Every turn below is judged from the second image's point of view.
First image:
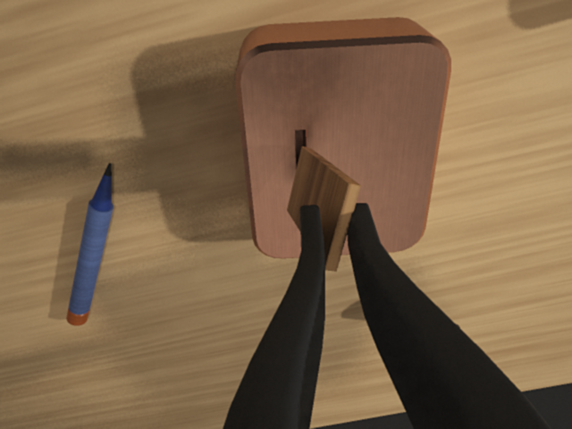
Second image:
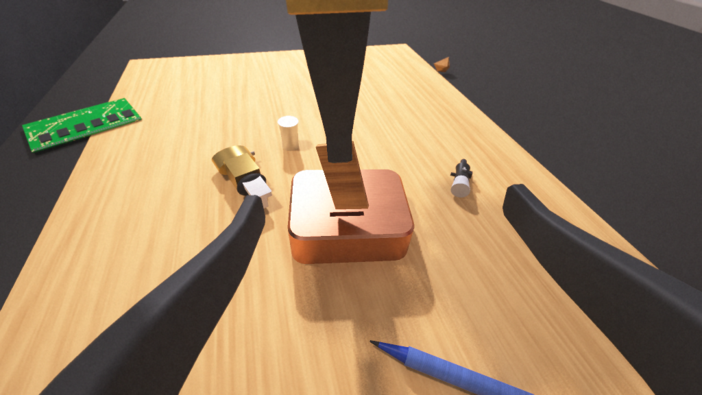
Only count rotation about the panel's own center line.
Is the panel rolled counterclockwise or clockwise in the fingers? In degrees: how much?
clockwise, 16°

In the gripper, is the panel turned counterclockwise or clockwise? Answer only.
clockwise
